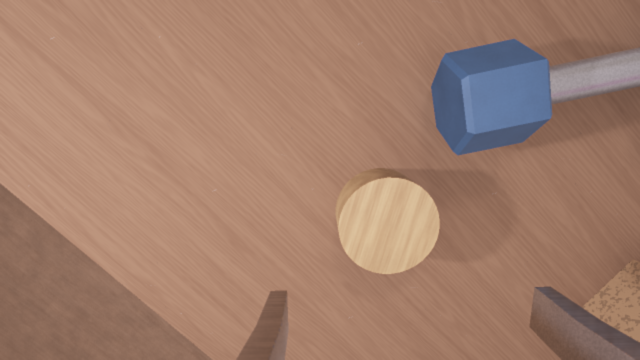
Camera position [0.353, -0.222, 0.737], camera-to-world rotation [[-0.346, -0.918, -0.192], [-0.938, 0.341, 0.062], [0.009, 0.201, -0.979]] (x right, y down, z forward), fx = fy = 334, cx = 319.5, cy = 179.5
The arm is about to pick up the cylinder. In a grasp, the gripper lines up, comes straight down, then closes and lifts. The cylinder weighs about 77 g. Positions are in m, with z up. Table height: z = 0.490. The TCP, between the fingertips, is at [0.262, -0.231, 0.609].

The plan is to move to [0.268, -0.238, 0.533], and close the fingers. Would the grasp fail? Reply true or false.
true

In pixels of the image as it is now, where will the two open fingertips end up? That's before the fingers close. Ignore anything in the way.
[305, 230] and [466, 228]

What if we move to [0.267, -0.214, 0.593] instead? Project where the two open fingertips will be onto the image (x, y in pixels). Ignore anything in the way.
[253, 294] and [473, 290]

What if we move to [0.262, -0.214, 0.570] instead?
[265, 279] and [457, 276]

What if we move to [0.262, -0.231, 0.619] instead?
[285, 326] and [548, 322]

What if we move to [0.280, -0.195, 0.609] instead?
[192, 302] and [439, 299]

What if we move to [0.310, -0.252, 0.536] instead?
[302, 163] and [473, 161]

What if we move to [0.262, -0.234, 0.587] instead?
[298, 283] and [510, 280]

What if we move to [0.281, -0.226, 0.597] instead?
[265, 262] and [495, 259]
